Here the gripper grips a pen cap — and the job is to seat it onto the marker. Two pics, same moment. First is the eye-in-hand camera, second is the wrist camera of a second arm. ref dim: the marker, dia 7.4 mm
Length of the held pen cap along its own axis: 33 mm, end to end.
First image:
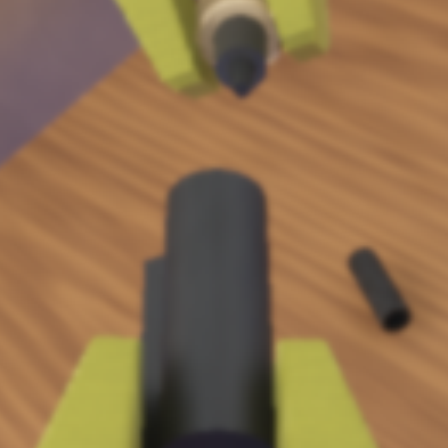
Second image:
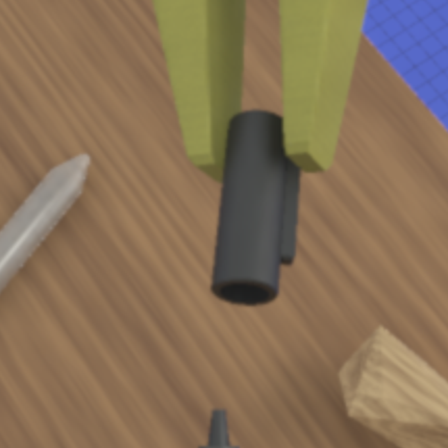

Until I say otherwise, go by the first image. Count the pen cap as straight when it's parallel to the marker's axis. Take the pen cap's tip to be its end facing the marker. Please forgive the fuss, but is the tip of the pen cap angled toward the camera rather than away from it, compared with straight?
Yes
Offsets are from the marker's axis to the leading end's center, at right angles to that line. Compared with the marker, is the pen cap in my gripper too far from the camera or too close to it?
It's too far from the camera.
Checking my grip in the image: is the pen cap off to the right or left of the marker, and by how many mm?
Left, 3 mm
